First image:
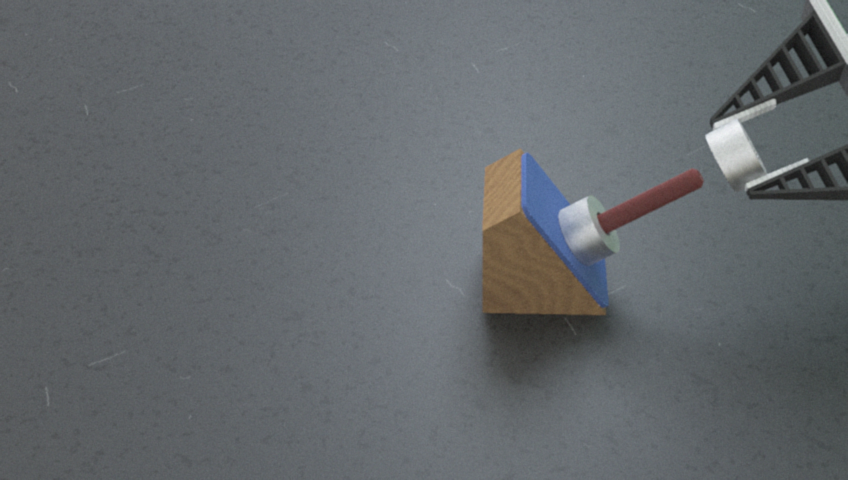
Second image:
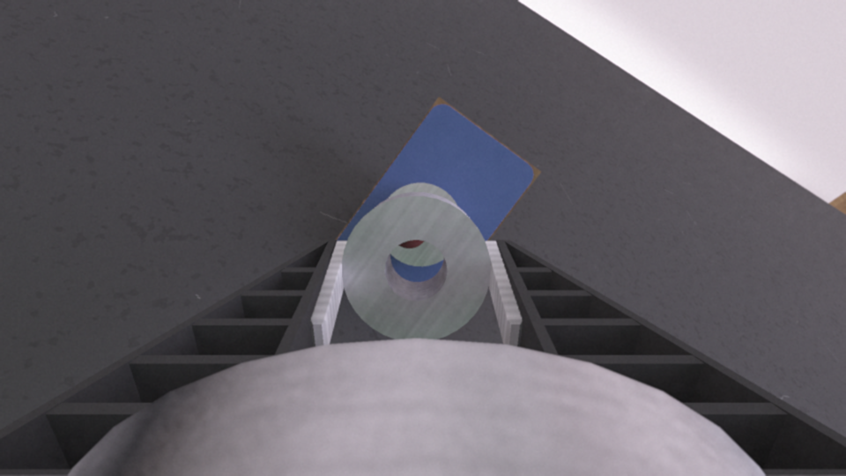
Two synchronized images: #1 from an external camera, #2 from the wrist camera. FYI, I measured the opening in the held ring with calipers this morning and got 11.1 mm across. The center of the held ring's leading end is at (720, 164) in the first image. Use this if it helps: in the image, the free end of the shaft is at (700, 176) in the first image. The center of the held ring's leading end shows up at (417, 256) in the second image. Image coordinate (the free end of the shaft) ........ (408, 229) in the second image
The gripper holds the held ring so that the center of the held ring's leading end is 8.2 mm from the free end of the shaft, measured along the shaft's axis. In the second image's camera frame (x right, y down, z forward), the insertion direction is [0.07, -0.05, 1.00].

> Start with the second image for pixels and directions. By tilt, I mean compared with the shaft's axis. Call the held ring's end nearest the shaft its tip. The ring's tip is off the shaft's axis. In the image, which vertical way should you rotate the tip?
Down

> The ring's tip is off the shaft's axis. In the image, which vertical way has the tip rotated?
Up

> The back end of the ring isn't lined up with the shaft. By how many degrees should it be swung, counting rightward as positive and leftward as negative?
-3°

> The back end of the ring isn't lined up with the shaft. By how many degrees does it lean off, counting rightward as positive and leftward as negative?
+3°

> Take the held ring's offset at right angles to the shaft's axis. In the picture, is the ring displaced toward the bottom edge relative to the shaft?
Yes

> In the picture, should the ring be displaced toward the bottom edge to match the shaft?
No
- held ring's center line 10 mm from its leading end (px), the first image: (743, 152)
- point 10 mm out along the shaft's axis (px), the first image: (723, 164)
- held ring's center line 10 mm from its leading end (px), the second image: (416, 265)
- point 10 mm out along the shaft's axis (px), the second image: (404, 231)
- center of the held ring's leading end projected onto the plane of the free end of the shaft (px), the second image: (419, 252)
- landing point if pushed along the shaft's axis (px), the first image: (702, 173)
